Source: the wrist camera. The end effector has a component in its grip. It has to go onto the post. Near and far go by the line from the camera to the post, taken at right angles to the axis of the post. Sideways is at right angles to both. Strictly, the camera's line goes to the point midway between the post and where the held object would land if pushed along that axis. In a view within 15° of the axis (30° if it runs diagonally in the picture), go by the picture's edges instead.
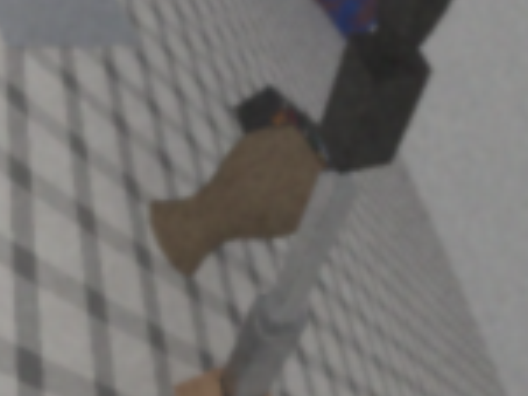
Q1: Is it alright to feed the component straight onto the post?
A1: Yes. It's lined up and straight, so slide it straight on.
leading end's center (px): [354, 146]
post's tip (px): [341, 178]
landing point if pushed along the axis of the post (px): [341, 178]
